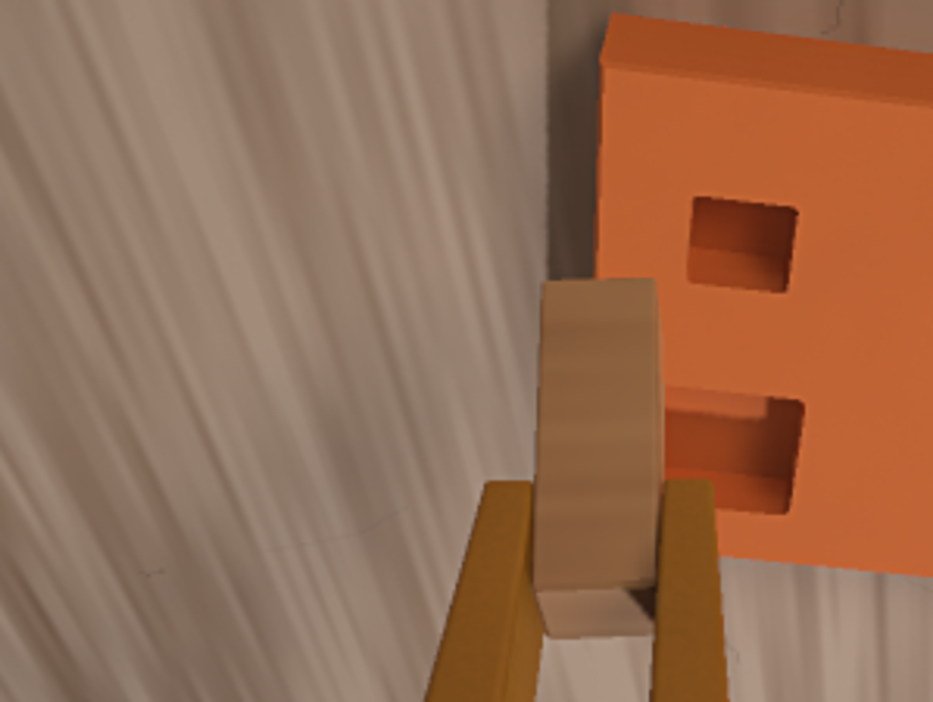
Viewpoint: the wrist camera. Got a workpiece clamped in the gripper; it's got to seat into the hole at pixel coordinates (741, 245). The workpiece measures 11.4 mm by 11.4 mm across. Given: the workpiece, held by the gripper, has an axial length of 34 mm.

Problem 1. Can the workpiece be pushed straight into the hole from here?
Not yet. Swing the workpiece's rear end 8° left and 16° closer to the camera, pivoting on its tip. Twist it 6° clockwise, as seen from its rear end. Shift the workpiece 13 mm right and 1 mm farther from the camera. Then guide it straight in.
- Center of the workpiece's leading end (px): (604, 309)
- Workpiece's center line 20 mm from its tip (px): (602, 478)
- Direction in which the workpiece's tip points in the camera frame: [-0.06, -0.87, 0.49]
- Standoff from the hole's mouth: 16 mm
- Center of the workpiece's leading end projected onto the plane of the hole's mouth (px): (622, 221)
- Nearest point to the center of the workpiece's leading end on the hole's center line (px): (732, 335)
